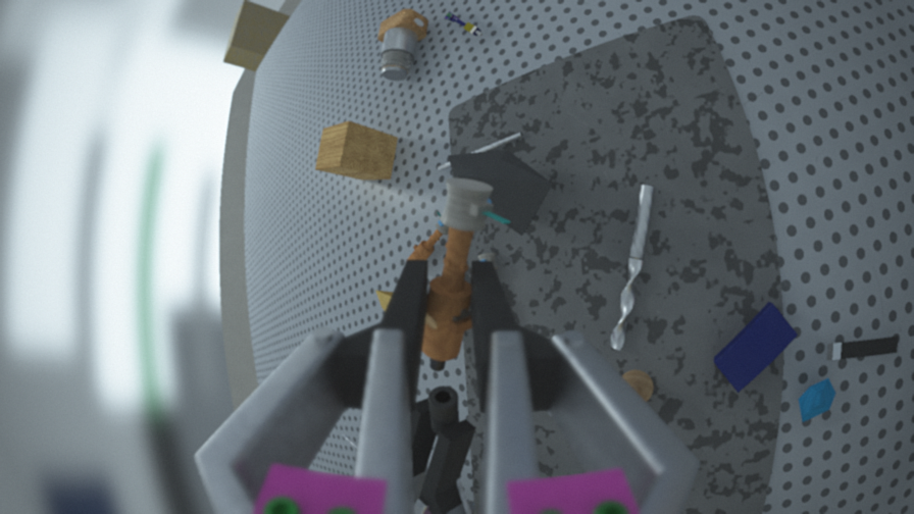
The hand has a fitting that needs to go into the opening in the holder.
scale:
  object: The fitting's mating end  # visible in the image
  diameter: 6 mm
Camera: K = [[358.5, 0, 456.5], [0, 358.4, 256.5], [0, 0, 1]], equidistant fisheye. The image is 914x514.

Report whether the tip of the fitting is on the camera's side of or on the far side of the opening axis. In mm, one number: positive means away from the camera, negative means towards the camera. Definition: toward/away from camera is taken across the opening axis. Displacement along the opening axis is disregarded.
-0.5

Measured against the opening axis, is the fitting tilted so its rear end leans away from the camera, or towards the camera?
Away

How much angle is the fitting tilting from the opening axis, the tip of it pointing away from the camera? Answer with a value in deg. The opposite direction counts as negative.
-4

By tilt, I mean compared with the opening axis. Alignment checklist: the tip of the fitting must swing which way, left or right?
right

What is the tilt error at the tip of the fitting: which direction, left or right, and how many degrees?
Left, 11°

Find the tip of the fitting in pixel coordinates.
x=437, y=366

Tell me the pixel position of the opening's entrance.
x=443, y=396

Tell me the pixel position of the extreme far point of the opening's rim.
x=442, y=390

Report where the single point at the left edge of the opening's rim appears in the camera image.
x=435, y=397

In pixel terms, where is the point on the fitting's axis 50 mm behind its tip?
x=457, y=249

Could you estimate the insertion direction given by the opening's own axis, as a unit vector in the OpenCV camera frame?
[0.02, 0.87, 0.50]

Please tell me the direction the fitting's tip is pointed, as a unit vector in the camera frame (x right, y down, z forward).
[-0.16, 0.90, 0.41]

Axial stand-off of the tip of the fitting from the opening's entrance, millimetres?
20.1 mm

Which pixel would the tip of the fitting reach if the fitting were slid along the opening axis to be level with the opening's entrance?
x=439, y=397

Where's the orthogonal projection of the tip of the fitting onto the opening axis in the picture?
x=440, y=365

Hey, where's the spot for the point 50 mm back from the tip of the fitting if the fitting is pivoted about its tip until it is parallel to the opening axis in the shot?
x=428, y=254
